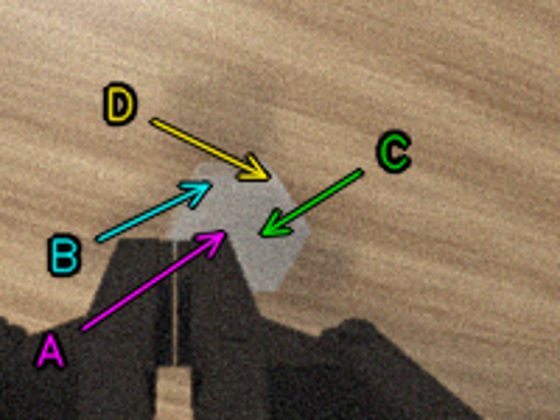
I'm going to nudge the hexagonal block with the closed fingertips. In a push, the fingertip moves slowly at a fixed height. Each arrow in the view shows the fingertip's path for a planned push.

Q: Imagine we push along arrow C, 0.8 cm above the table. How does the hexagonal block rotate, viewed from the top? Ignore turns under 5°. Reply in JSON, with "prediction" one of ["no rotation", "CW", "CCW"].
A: {"prediction": "CW"}

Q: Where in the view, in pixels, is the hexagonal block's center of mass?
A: (236, 226)

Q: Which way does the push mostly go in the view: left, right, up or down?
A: left
